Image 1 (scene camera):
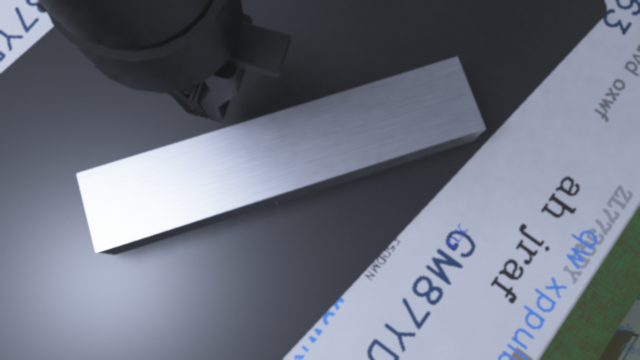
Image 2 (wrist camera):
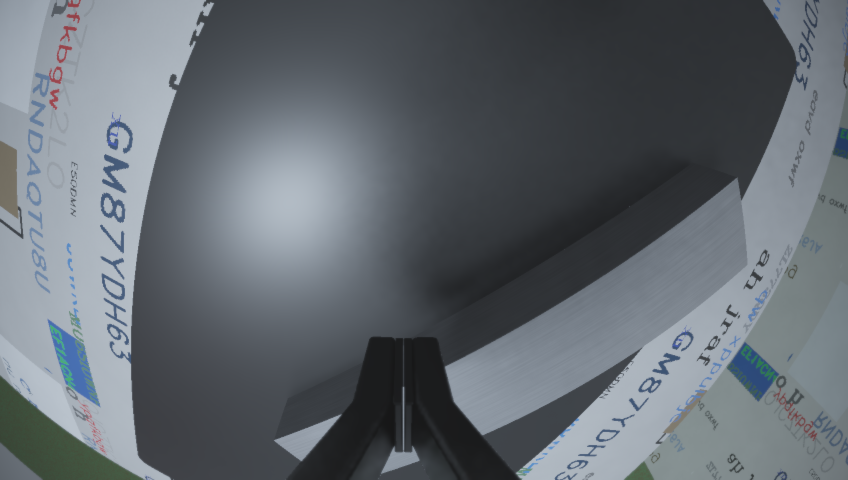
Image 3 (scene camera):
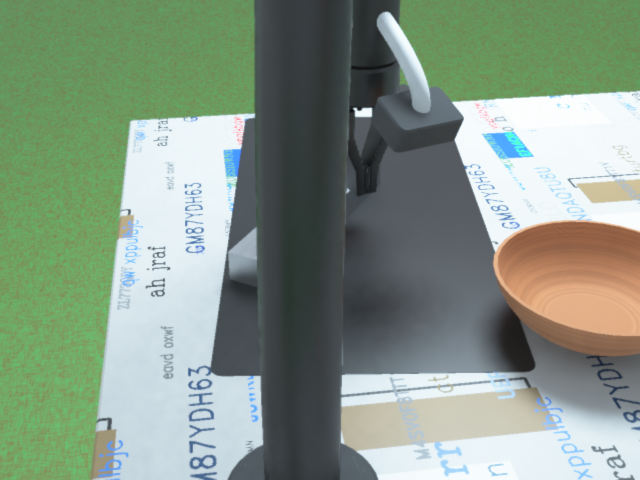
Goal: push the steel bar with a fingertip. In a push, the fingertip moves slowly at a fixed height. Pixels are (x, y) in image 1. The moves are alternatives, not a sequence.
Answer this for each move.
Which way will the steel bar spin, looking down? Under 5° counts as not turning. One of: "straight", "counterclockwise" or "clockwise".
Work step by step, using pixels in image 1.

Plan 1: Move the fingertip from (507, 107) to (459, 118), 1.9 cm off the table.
Center of mass: (284, 156)
Looking along the push, its line passes 0.3 cm left of the center of mass.
That leaves almost no lever to turn it.
Answer: straight

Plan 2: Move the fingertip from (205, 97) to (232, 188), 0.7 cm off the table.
Center of mass: (284, 156)
Looking along the push, its line passes 3.2 cm right of the center of mass.
Pushing on the right turns it counterclockwise.
Answer: counterclockwise

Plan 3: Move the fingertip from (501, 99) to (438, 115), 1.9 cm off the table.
Center of mass: (284, 156)
The line of the push goes through the center of mass.
That leaves almost no lever to turn it.
Answer: straight
